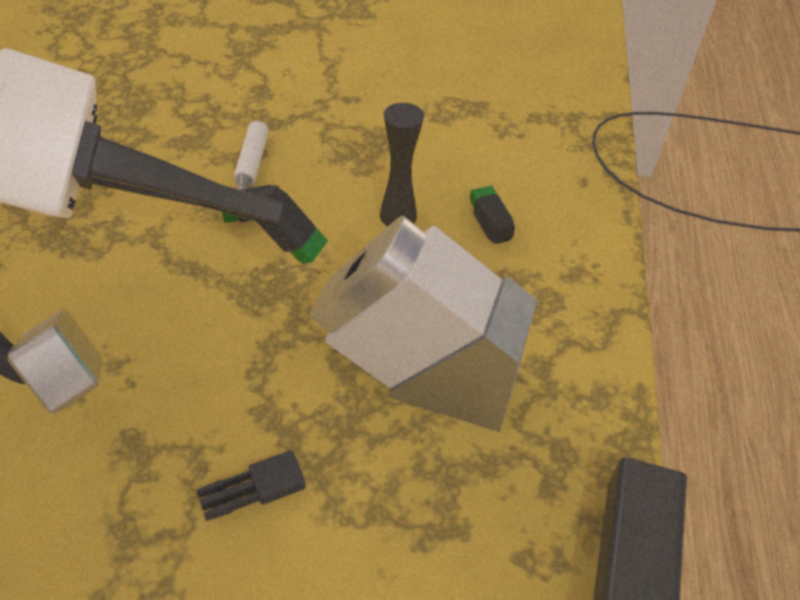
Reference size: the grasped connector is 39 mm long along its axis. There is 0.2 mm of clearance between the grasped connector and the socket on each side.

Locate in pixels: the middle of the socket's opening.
(354, 266)
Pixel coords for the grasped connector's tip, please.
(312, 253)
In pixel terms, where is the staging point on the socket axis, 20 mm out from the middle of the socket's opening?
(322, 242)
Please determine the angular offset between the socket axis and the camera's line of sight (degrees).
79°
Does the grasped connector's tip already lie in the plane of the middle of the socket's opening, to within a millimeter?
no
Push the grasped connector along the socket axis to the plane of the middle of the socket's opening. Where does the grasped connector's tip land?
(343, 276)
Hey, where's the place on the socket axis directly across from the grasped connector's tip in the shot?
(323, 242)
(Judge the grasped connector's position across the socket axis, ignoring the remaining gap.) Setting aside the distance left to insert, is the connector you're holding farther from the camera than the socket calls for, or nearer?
Farther
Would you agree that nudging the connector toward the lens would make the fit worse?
No
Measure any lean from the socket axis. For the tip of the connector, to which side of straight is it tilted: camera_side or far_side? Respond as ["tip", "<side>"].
["tip", "far_side"]
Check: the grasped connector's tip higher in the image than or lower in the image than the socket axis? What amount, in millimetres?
lower, 7.4 mm
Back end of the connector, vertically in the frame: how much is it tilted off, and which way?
11°, up
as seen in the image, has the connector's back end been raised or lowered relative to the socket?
it's been raised.
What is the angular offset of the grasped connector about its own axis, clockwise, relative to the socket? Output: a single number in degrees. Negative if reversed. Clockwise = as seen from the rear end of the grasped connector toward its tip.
+12
